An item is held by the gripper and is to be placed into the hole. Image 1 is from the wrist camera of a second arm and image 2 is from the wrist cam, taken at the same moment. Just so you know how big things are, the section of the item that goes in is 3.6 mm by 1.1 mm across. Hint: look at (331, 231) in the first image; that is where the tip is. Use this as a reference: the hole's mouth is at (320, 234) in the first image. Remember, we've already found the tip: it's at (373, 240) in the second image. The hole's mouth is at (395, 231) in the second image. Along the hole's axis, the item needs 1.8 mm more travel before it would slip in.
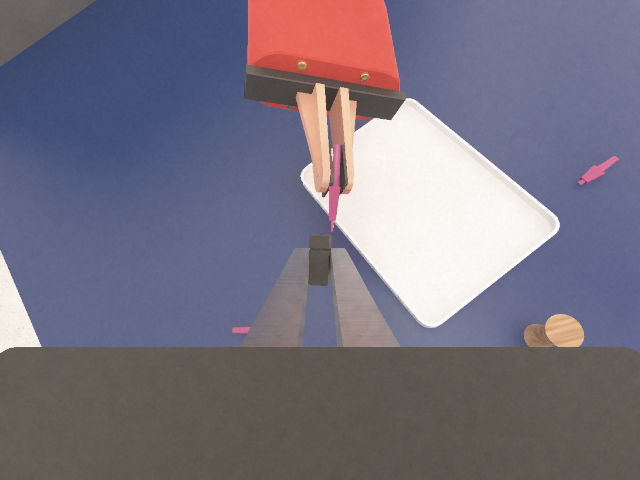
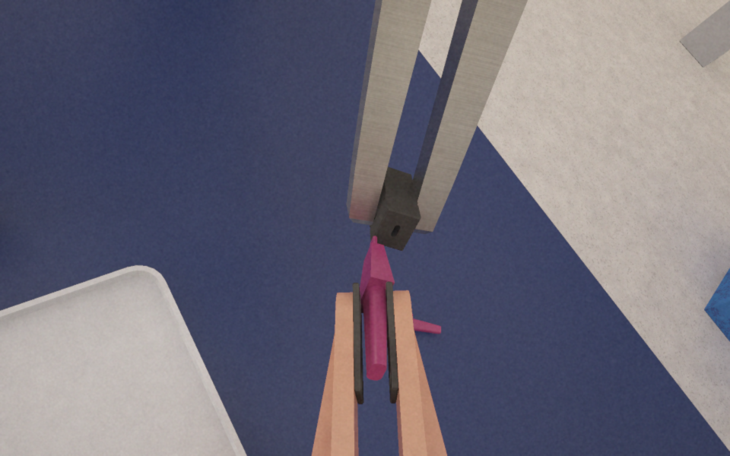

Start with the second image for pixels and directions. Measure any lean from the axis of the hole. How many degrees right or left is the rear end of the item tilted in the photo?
2° left.
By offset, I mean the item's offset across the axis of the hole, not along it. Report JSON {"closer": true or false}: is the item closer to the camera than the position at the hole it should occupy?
{"closer": false}
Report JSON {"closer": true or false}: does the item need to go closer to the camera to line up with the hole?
{"closer": true}
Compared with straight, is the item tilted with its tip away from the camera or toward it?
It's tilted with its tip away from the camera.
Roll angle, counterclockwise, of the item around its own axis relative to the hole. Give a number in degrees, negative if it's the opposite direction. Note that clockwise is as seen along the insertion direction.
+4
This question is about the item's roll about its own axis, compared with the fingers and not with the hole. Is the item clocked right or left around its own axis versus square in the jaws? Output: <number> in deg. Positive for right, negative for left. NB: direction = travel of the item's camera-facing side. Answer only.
+20
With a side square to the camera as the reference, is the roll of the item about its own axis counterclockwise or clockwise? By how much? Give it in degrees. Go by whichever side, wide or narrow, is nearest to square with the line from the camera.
Clockwise, 19°
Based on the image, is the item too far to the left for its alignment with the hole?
Yes
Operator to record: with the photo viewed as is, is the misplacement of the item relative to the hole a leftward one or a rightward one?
Leftward
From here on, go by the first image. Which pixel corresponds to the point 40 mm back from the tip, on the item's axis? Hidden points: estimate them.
(337, 149)
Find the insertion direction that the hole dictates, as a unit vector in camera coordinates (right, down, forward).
[-0.03, 1.00, 0.05]
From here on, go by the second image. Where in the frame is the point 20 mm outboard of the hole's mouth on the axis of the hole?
(403, 283)
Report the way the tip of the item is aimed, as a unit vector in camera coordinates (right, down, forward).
[0.01, -0.58, 0.82]
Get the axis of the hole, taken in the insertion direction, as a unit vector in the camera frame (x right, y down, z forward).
[-0.03, -0.60, 0.80]
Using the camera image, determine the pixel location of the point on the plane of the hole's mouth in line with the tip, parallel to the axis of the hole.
(373, 236)
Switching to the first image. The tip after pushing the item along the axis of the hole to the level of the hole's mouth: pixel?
(331, 234)
